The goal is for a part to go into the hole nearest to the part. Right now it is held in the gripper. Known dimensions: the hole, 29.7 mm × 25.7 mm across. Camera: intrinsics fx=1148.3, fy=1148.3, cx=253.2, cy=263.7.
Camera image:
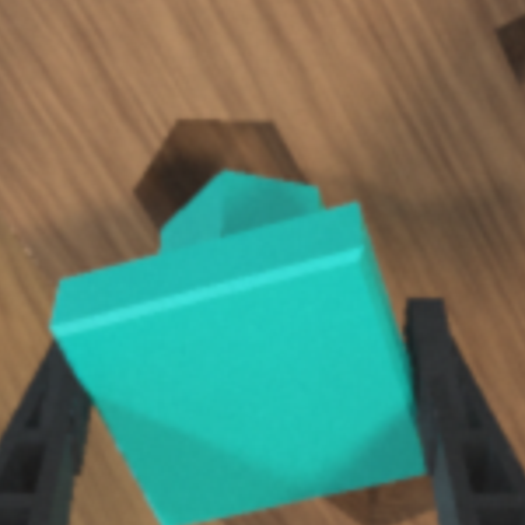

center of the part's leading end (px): (253, 244)
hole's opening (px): (224, 194)
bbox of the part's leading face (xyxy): [166, 172, 339, 310]
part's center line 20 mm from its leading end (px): (253, 329)
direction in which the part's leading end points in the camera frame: [0.00, -0.60, 0.80]
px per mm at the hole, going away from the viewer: 5.6
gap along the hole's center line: 11.3 mm
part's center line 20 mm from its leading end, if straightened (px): (249, 312)
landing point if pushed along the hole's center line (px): (255, 212)

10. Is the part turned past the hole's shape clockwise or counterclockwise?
clockwise

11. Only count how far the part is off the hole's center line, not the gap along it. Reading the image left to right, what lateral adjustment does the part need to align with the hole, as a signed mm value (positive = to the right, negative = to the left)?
-5.2 mm

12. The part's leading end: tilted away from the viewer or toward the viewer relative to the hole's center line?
toward

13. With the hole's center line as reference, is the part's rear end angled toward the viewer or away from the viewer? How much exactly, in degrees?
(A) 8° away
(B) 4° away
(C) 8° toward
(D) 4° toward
A

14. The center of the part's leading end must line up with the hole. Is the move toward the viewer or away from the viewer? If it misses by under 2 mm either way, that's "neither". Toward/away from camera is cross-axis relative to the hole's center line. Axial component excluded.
toward

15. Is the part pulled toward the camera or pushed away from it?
pushed
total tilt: 8°
